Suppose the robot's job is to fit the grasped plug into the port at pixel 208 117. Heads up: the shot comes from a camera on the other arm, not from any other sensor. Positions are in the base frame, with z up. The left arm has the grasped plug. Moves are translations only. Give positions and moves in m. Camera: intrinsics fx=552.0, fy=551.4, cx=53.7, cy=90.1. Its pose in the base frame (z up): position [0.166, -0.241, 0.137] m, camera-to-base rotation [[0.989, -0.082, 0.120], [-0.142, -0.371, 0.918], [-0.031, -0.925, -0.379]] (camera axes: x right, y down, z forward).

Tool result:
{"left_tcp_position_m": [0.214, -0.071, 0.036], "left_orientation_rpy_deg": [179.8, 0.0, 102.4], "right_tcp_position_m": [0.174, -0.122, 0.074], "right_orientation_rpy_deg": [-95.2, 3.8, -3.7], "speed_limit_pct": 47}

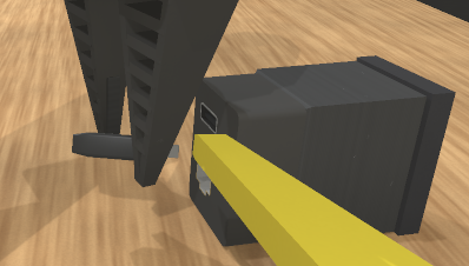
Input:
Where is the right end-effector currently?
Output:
[0.174, -0.122, 0.074]

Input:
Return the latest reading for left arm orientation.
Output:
[179.8, 0.0, 102.4]

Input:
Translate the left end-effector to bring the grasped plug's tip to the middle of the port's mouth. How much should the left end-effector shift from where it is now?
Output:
[0.010, 0.000, 0.012]
